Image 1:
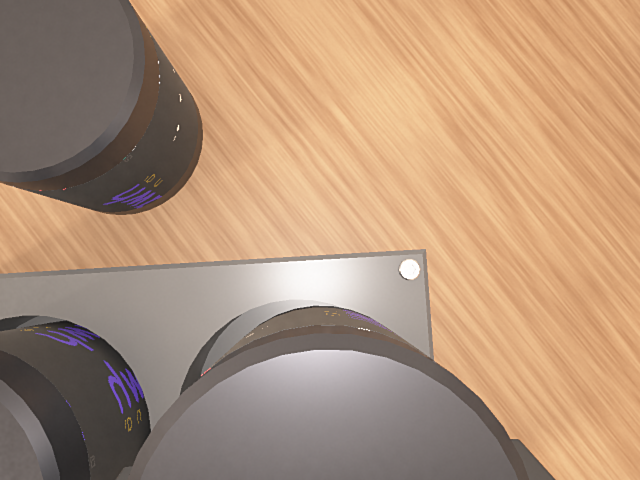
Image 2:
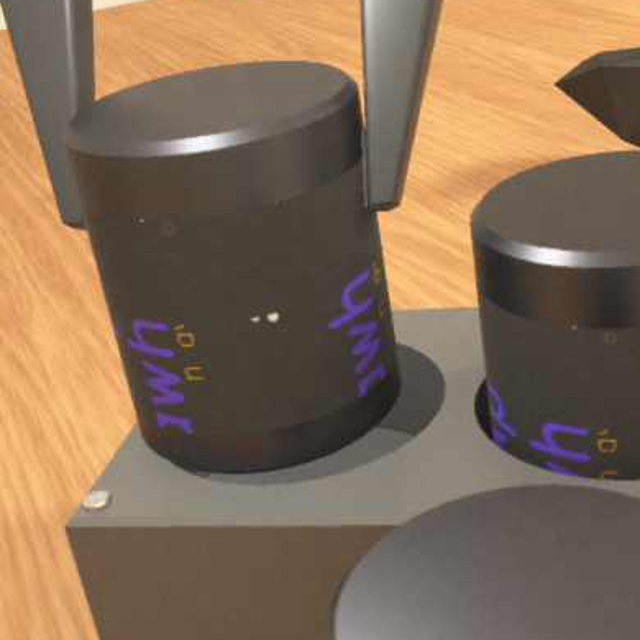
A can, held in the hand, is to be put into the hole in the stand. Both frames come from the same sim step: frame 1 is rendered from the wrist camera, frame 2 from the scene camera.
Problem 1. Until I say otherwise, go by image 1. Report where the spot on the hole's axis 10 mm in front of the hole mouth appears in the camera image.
[297, 432]
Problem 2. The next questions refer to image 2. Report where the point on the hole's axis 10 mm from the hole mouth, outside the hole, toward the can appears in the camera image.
[293, 363]
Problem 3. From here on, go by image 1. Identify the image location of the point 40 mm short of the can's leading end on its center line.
[324, 470]
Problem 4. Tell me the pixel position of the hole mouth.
[298, 421]
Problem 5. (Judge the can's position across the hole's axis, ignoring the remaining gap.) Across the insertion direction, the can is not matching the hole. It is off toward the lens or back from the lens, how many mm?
Toward the lens, 2 mm.
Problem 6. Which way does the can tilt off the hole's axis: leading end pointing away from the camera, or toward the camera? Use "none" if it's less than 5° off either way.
none
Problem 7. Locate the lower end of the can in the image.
[320, 414]
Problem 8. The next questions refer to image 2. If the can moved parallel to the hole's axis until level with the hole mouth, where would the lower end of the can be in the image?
[272, 406]
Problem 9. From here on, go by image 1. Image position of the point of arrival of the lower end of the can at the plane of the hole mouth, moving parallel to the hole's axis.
[320, 414]
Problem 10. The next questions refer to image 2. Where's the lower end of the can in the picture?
[272, 405]
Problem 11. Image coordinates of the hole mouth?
[300, 402]
